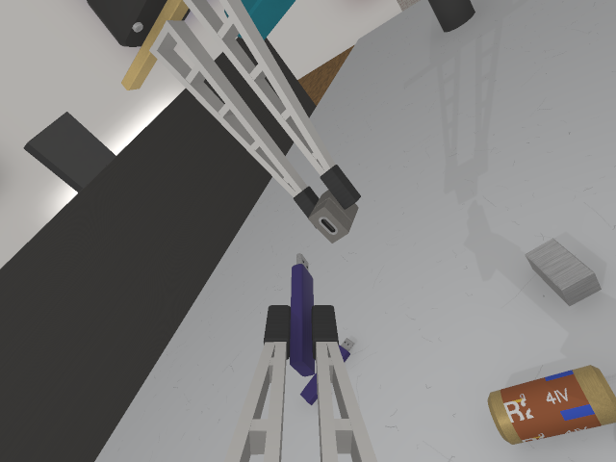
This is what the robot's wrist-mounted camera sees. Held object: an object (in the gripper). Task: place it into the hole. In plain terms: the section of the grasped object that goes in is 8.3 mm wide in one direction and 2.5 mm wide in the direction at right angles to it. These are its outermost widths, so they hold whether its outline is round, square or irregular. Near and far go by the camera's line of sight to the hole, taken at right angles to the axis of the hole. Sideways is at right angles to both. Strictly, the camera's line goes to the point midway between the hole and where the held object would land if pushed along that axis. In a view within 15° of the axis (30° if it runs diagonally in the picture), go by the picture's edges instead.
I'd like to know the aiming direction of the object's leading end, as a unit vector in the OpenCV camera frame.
[-0.01, -0.71, 0.70]

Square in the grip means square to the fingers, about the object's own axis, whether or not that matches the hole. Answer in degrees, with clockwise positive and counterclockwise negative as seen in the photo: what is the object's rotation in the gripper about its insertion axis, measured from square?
-25°

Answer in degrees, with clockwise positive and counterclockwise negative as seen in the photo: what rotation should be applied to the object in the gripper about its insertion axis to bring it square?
+25°

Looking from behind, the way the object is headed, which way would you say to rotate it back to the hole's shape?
Counterclockwise.

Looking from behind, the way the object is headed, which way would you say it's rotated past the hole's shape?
Clockwise.

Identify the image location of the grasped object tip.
(302, 259)

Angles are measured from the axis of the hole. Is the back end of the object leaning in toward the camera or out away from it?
away

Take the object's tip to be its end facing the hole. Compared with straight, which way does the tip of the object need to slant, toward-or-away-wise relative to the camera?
Away from the camera

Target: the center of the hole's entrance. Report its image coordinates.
(328, 225)

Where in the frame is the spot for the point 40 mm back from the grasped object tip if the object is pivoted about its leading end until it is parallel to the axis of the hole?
(265, 331)

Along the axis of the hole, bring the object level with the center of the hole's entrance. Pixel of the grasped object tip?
(321, 222)

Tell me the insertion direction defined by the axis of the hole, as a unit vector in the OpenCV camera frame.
[0.30, -0.55, 0.78]

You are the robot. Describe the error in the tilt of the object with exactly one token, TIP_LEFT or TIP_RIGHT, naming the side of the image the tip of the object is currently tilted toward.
TIP_LEFT

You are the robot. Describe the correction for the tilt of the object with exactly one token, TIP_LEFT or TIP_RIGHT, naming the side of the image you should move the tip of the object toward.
TIP_RIGHT

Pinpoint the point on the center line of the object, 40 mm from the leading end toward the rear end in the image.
(302, 347)

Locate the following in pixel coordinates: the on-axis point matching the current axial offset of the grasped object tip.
(310, 262)

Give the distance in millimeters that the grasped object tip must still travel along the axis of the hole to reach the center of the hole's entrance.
28.2 mm
